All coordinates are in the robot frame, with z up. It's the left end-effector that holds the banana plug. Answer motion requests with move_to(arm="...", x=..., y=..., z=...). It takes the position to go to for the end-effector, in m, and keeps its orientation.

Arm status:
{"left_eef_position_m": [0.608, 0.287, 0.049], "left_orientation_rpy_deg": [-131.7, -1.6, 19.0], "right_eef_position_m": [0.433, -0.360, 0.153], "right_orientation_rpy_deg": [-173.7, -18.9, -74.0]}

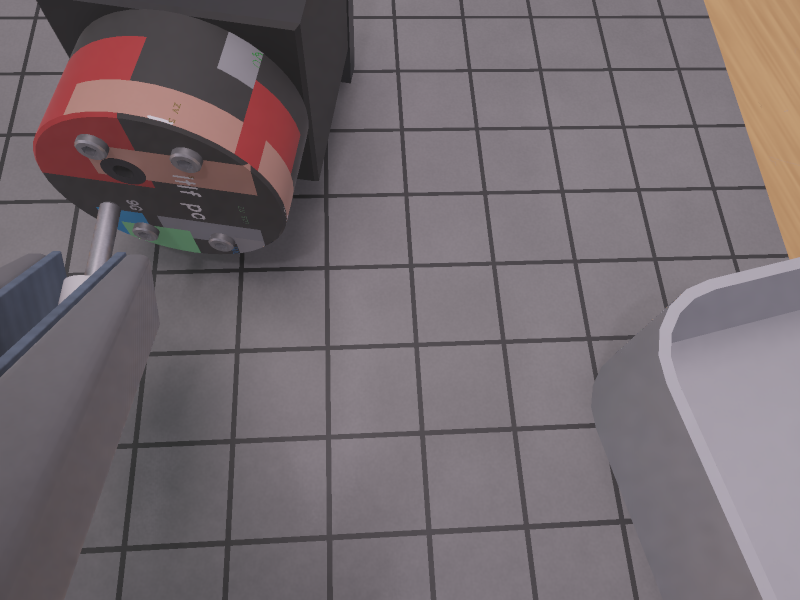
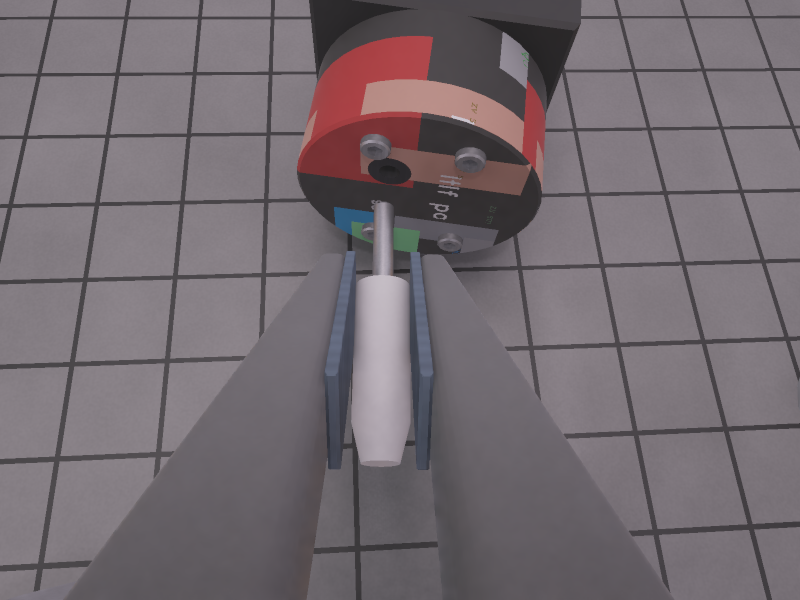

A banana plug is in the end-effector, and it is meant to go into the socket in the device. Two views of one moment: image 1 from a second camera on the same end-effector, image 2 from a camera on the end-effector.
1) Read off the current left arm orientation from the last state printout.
[-131.7, -1.6, 19.0]
